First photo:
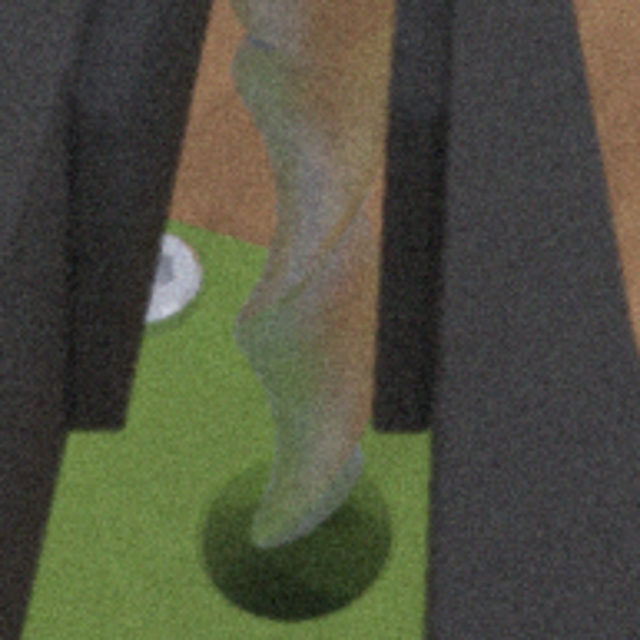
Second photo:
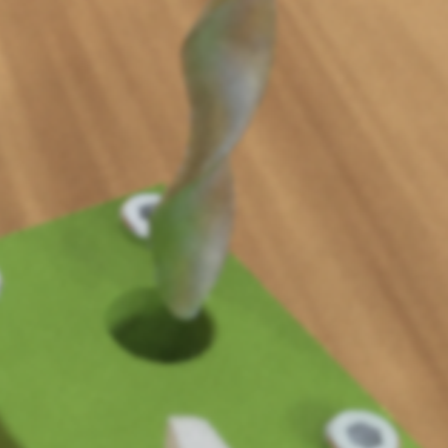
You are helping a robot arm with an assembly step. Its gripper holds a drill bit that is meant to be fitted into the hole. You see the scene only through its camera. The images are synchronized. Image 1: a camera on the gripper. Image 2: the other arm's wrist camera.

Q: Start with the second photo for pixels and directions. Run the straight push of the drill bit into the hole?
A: Yes. It's lined up and straight, so slide it straight in.
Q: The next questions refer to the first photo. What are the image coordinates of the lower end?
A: (307, 495)
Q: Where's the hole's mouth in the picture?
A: (297, 530)
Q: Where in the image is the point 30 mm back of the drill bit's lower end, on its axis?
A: (314, 122)
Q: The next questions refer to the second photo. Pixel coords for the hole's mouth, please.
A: (159, 321)
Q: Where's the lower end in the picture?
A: (176, 289)
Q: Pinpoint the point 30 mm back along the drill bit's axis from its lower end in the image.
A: (233, 24)
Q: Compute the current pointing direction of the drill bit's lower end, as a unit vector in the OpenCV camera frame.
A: [-0.02, 0.77, 0.64]
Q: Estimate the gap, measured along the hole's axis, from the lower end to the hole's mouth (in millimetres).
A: 4 mm
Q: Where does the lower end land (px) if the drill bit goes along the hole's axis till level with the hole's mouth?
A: (168, 323)
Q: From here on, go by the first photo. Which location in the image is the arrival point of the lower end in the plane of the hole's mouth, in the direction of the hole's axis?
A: (306, 542)
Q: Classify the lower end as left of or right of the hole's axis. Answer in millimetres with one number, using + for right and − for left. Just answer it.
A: 0
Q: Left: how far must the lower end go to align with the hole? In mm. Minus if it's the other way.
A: 0
